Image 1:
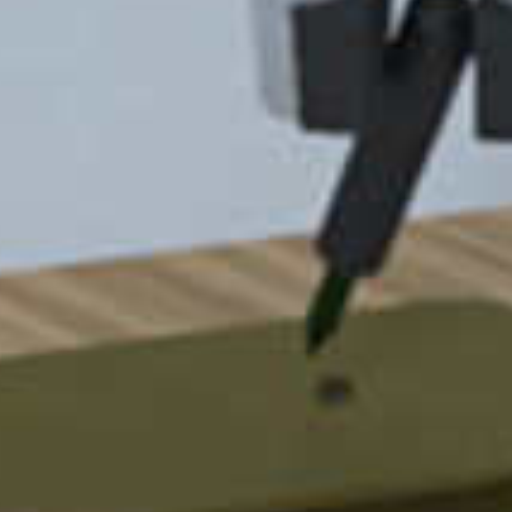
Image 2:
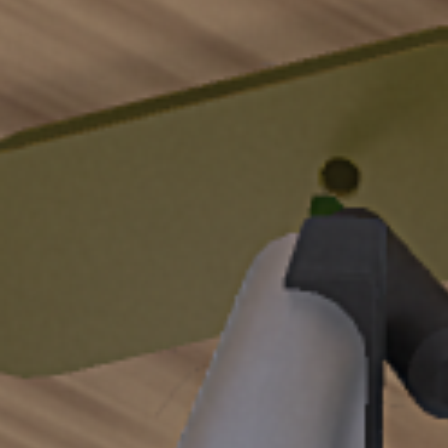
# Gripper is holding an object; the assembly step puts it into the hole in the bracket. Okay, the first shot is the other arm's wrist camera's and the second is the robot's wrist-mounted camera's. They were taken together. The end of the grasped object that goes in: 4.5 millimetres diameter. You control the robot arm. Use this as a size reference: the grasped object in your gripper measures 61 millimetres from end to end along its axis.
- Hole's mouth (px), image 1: (333, 389)
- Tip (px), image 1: (308, 355)
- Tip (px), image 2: (314, 197)
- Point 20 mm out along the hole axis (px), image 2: (327, 223)

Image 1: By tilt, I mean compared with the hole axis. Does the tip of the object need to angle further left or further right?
Further right

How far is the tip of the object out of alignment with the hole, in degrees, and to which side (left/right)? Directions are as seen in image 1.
18 degrees, left
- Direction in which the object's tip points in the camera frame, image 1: [-0.25, 0.69, 0.68]
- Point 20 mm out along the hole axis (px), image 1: (326, 279)
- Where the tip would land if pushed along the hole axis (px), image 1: (311, 392)
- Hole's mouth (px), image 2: (340, 178)

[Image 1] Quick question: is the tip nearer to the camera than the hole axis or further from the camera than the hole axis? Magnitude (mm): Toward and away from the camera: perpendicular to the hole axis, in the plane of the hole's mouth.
Nearer, 0.2 mm
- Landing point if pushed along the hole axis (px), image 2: (318, 183)

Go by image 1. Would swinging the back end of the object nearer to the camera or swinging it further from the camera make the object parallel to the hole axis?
Further

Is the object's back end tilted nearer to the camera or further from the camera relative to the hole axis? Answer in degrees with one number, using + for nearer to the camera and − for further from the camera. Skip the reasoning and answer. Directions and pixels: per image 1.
4
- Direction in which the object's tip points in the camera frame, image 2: [-0.30, -0.15, 0.94]
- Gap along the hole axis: 6.9 mm
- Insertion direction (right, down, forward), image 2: [0.01, -0.15, 0.99]

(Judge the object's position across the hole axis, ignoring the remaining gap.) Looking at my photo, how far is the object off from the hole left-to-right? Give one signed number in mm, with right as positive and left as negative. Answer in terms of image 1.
-2.9 mm

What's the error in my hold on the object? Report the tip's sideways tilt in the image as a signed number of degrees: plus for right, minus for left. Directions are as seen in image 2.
-18°
